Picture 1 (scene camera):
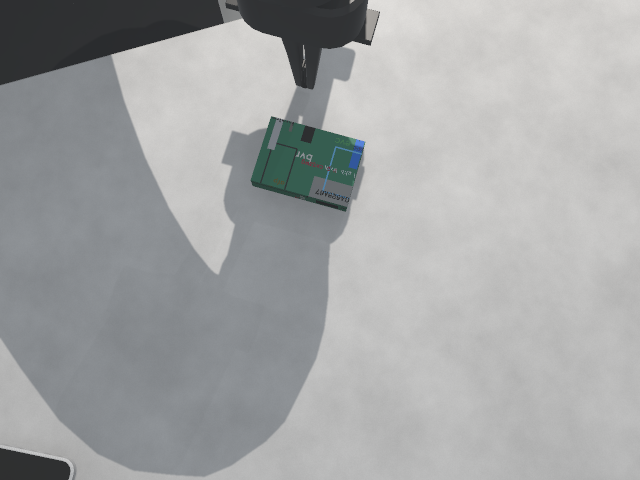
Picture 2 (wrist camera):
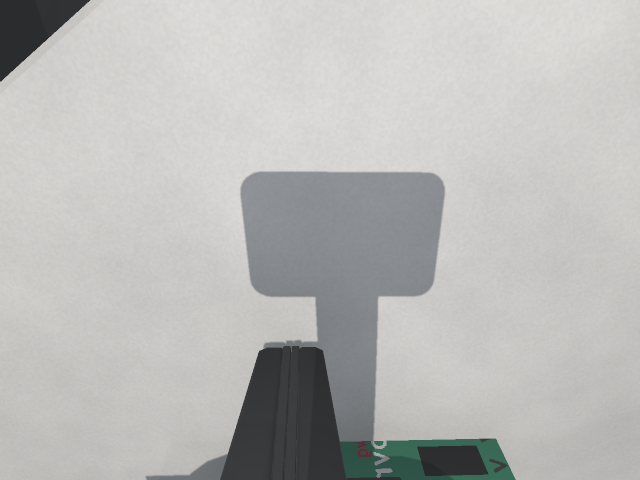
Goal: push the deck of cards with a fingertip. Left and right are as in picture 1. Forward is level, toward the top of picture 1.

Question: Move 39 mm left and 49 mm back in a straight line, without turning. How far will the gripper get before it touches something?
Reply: About 42 mm
